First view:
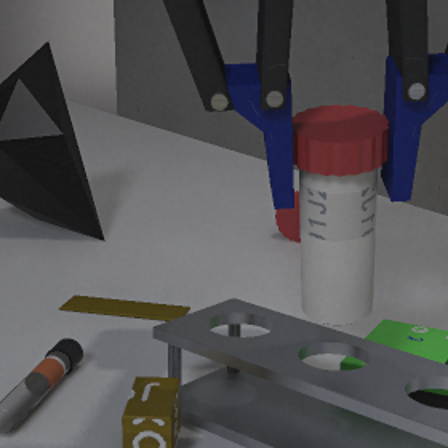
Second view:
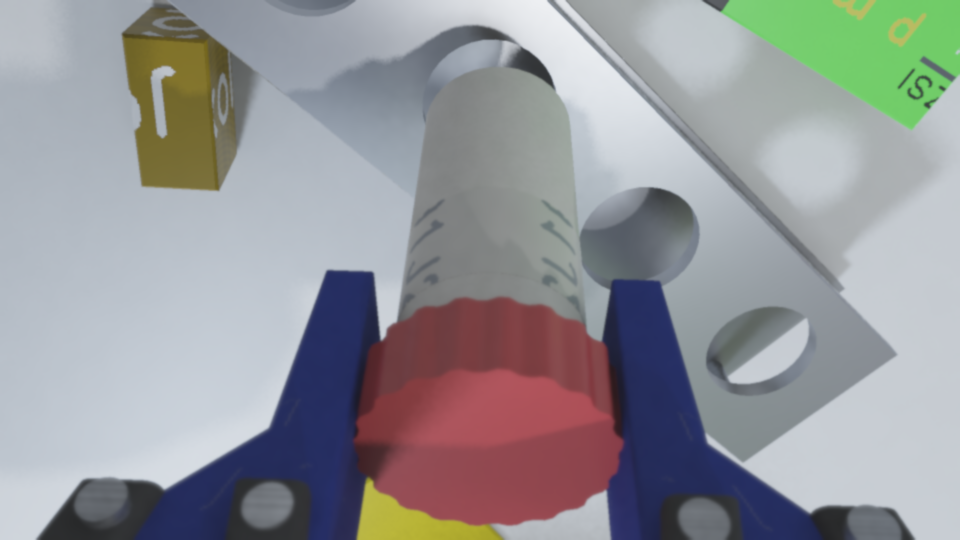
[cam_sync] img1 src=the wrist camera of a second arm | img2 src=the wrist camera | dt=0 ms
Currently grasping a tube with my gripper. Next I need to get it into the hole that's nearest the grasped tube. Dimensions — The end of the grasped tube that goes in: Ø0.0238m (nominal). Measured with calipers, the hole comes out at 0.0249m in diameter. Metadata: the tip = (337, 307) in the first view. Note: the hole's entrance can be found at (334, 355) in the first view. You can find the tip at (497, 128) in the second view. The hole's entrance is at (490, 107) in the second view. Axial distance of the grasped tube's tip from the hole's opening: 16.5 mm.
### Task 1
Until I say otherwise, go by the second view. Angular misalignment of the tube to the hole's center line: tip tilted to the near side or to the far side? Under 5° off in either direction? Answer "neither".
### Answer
near side
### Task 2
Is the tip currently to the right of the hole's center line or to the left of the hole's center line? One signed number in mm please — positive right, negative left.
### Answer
1
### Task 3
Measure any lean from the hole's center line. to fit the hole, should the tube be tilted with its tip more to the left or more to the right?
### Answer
left
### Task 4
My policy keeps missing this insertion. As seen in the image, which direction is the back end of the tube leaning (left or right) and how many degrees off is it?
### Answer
Left, 7 degrees
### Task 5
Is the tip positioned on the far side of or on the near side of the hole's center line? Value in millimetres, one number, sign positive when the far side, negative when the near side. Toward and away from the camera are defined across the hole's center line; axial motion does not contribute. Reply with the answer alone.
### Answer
-2
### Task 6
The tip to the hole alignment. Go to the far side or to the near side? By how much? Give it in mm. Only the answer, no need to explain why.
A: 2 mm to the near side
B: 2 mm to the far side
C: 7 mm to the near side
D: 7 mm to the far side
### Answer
B
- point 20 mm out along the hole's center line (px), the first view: (338, 300)
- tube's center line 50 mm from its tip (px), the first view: (338, 167)
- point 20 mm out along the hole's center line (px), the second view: (498, 150)
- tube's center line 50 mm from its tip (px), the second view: (490, 358)
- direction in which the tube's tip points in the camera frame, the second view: [0.03, -0.69, 0.72]
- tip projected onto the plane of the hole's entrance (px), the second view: (490, 94)
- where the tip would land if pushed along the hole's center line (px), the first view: (334, 353)
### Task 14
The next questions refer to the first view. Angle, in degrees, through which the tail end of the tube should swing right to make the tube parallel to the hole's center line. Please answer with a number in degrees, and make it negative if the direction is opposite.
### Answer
3
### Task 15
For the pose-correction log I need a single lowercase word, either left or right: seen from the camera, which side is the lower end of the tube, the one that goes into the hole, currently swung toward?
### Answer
right
